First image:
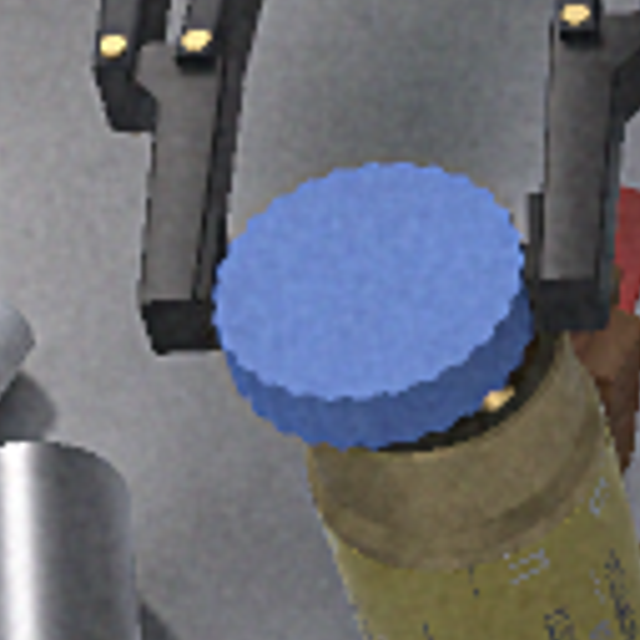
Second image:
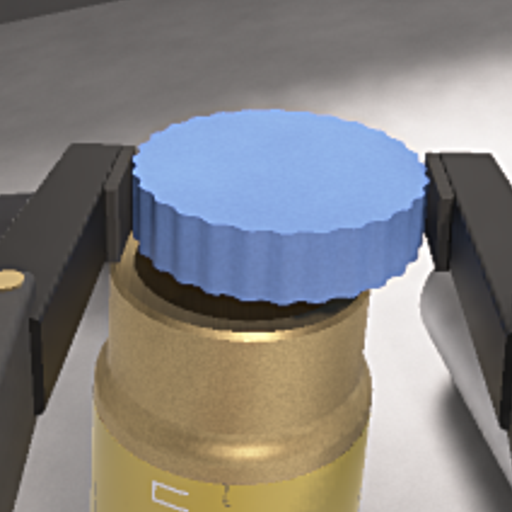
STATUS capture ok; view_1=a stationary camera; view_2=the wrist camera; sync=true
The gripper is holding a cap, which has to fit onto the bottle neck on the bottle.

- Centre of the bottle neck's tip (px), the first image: (425, 347)
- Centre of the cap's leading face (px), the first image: (380, 326)
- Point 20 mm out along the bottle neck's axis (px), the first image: (399, 266)
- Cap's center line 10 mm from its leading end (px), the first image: (369, 285)
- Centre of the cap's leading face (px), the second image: (277, 224)
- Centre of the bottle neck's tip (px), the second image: (241, 260)
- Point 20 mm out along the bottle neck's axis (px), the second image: (248, 158)
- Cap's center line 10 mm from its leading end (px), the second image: (279, 173)
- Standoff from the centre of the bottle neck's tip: 0.71 cm
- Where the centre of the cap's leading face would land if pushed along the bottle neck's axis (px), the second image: (274, 259)
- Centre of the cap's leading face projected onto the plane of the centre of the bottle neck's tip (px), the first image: (389, 355)
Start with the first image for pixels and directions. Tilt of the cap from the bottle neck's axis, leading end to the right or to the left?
Left
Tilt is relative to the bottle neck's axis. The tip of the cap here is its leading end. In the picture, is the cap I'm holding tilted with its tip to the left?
Yes
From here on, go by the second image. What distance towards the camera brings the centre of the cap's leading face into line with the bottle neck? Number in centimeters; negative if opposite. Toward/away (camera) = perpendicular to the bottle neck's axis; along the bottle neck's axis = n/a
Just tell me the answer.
+0.10
